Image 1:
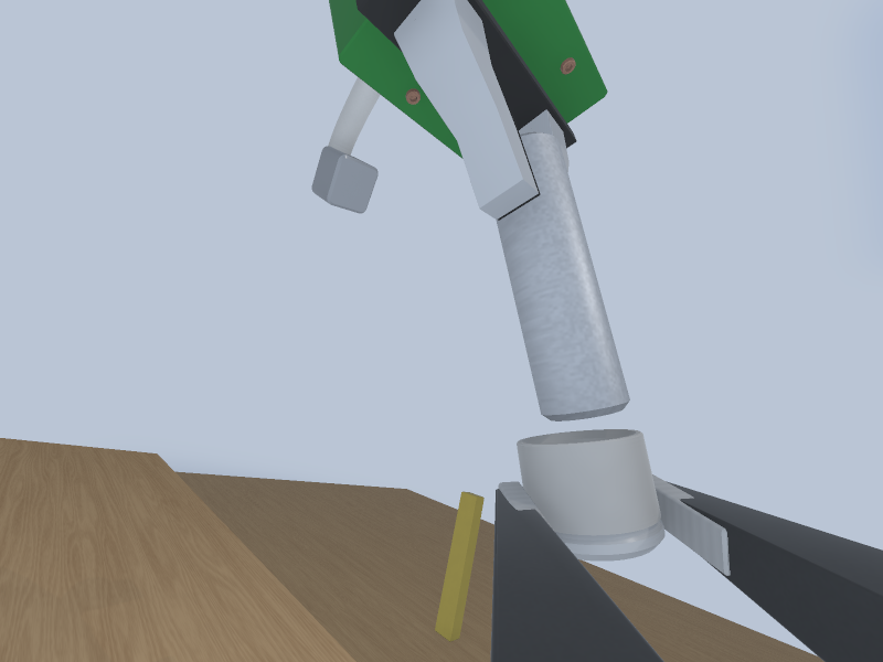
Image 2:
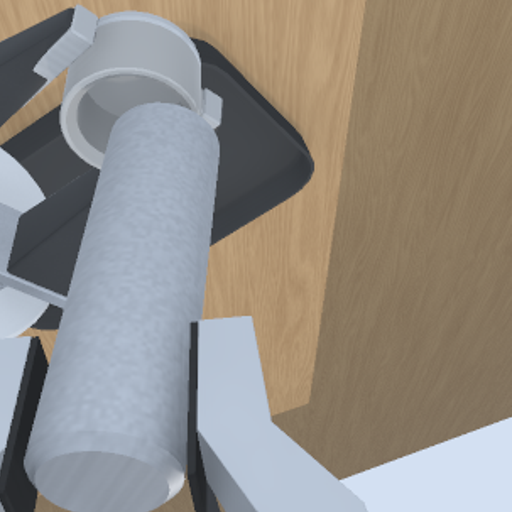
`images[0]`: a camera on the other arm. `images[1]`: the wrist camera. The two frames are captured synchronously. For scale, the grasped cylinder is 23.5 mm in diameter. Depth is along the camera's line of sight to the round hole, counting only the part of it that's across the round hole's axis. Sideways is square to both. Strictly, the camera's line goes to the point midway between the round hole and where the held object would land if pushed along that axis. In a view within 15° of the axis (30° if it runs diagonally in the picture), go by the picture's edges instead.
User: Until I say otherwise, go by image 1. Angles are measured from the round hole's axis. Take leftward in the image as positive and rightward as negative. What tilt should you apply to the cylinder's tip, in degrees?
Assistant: 3°
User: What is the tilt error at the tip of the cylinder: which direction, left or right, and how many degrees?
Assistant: Right, 3°
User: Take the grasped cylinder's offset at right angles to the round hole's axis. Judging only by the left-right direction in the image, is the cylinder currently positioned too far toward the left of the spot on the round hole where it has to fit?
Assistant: No
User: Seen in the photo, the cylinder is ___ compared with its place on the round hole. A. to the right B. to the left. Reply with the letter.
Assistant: A
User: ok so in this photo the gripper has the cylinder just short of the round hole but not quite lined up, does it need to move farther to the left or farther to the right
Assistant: farther to the left
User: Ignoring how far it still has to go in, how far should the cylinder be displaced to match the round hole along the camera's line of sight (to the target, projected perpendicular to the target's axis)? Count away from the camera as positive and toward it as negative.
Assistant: -6.8 mm
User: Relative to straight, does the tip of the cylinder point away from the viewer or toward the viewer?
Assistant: away
